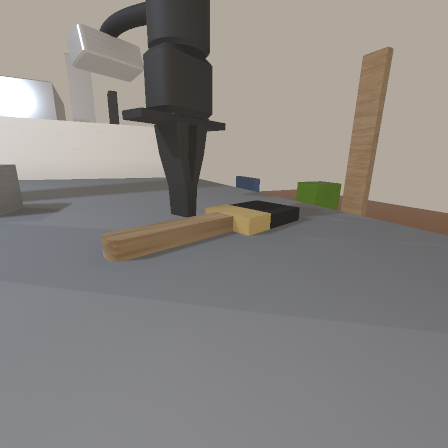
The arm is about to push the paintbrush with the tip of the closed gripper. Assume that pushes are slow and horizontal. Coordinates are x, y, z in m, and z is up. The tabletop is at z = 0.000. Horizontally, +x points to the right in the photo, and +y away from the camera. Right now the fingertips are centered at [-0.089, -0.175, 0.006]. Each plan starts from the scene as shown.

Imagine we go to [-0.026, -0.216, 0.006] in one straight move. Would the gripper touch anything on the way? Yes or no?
Yes

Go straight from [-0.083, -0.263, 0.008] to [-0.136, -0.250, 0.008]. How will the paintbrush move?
It slides, and turns clockwise by about 15° (seen from above).

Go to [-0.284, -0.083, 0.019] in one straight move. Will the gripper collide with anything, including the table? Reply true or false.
false

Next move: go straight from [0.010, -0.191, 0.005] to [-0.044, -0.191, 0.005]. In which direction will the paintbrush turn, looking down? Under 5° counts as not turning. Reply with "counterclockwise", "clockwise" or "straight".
counterclockwise

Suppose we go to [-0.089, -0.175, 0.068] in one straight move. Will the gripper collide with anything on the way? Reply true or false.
false

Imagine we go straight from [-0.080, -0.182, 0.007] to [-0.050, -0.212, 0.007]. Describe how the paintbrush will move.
It slides, and turns counterclockwise by about 25° (seen from above).

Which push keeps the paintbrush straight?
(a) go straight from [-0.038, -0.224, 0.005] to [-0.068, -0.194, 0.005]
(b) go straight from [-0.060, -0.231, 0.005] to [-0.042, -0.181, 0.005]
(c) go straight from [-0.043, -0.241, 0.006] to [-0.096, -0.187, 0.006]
(b)

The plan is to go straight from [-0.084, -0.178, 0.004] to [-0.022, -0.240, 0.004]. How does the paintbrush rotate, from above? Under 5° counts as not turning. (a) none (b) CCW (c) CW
b

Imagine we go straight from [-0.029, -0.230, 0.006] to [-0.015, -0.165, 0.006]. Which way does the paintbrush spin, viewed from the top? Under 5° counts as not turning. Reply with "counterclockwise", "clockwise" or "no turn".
counterclockwise

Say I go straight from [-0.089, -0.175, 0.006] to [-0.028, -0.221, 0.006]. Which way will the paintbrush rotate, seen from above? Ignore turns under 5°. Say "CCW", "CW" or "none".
CCW

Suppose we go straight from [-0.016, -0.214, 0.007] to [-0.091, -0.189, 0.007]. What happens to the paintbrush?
It slides, and turns clockwise by about 35° (seen from above).

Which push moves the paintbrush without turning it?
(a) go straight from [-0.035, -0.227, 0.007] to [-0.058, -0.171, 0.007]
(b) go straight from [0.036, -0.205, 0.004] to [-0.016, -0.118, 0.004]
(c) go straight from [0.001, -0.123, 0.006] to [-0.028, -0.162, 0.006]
(c)

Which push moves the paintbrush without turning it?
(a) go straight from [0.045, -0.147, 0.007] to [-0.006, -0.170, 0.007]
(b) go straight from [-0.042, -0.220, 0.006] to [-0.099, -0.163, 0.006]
(a)
